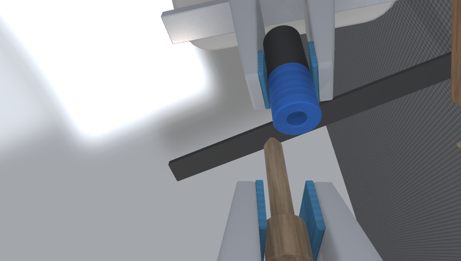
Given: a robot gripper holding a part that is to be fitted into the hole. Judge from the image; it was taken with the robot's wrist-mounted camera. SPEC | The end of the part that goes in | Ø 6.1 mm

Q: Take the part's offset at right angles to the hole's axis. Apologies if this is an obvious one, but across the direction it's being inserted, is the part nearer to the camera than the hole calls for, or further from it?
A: further
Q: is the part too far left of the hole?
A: yes
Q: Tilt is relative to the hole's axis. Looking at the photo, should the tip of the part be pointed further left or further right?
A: It should be pointed further right.
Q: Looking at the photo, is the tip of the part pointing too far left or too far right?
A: It's pointing too far left.
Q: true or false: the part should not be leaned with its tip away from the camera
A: true
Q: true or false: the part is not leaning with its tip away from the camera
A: false
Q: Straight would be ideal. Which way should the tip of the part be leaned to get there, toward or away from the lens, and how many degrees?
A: Toward the lens, 11.6°
